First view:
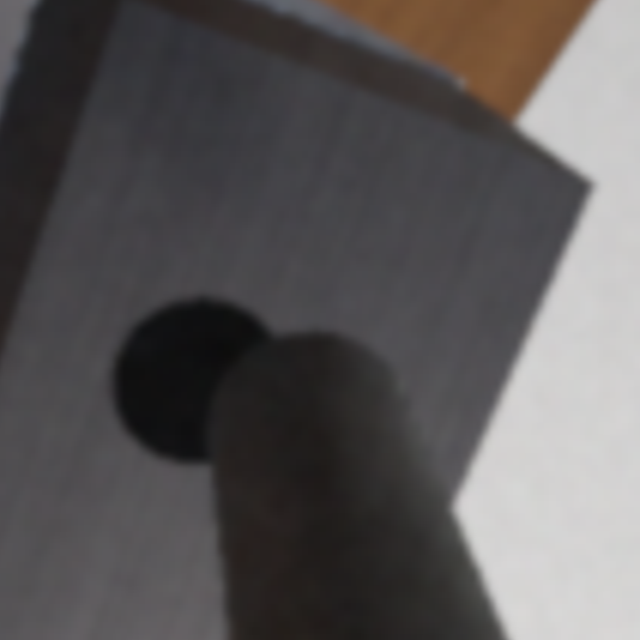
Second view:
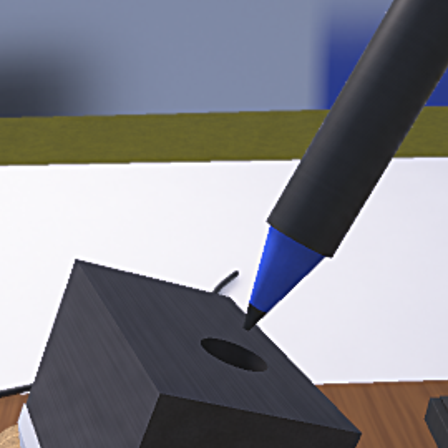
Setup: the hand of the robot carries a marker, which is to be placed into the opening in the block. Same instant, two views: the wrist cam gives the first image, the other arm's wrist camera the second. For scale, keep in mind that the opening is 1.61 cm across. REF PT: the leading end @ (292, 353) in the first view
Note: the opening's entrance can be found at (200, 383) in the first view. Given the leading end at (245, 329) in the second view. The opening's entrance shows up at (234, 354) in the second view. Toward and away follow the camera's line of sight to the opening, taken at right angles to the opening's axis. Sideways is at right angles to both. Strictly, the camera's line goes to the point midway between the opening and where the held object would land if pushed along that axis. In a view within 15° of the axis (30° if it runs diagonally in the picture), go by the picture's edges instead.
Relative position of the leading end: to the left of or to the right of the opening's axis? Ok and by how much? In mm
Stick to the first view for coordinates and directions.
Right, 8.3 mm

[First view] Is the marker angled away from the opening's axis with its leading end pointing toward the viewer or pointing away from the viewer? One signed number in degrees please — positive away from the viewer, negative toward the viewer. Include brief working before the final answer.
If it were straight, the marker would be seen about 23° from end-on
It's seen about 16° from end-on
Its tail end leans 23 - 16 = 7° toward the viewer, so its leading end points away from the viewer
Answer: 7

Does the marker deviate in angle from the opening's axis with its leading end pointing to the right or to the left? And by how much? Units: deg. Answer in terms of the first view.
Right, 6°

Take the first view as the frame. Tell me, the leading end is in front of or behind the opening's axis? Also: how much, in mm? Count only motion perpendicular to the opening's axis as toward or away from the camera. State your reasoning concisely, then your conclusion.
The first view: leading end at (292, 353), opening at (200, 383)
The second view: leading end at (245, 329), opening at (234, 354)
Let g be the gap along the axis, d the offset away from the first view's camera, and s the offset to the right in the first view
s ≈ 8.3 mm
In the first view it looks 1.3 mm out along the axis: 0.37 g + 0.93 d - 0.06 s = 1.3
In the second view it looks 6.0 mm out along the axis: 0.95 g + 0.05 d - 0.3 s = 6.0
Solving: g = 9.0 mm, d = -1.7 mm
Answer: In front, 1.7 mm
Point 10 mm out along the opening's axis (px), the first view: (221, 422)
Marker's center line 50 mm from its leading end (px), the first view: (345, 566)
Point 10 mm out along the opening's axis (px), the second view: (250, 314)
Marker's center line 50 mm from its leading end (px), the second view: (370, 118)
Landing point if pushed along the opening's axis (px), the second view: (230, 365)
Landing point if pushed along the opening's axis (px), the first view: (270, 321)

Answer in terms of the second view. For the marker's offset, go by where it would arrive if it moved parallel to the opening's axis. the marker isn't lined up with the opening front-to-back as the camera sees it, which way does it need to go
back, away from the camera

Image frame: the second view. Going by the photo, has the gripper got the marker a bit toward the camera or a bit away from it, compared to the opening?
A bit toward the camera, 8.5 mm.
